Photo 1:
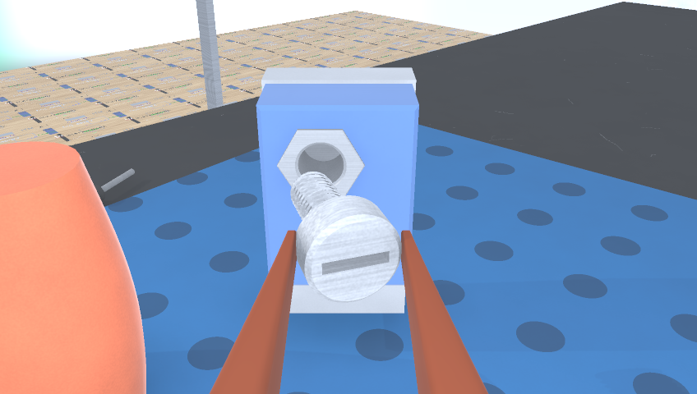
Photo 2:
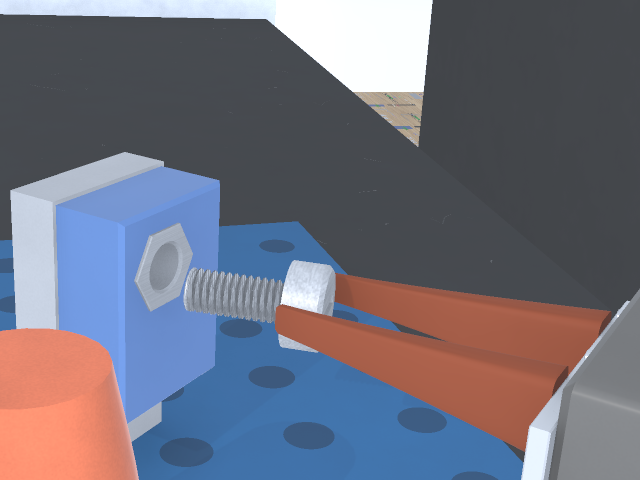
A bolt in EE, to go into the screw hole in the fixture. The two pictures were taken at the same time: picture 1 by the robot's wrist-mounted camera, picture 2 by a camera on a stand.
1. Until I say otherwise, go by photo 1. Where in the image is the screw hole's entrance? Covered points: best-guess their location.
(320, 166)
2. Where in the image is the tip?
(310, 190)
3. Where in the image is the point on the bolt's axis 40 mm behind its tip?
(345, 246)
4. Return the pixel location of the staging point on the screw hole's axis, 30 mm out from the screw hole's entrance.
(317, 202)
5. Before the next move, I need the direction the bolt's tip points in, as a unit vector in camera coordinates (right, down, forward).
[-0.32, -0.44, 0.84]
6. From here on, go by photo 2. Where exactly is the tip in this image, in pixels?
(189, 288)
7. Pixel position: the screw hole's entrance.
(166, 267)
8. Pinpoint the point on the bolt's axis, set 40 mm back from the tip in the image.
(301, 305)
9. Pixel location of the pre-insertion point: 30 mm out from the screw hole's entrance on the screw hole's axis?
(236, 288)
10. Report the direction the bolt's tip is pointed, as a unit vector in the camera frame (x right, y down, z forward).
[-0.98, -0.14, 0.15]
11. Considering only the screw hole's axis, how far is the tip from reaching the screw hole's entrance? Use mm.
12.7 mm
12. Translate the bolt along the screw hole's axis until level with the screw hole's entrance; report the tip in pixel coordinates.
(160, 280)
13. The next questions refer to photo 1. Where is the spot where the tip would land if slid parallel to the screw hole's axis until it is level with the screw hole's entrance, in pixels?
(312, 175)
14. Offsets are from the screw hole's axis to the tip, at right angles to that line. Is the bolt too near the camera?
No
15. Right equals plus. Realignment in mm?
2.6 mm
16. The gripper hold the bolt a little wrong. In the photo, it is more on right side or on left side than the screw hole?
Left side
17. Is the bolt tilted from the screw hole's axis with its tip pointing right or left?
Left
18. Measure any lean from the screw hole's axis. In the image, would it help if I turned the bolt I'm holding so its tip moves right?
Yes
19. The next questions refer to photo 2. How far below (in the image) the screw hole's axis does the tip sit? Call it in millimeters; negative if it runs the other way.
+4.9
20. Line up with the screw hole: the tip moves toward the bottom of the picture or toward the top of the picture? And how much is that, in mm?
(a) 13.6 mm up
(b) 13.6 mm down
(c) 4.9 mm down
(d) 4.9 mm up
d
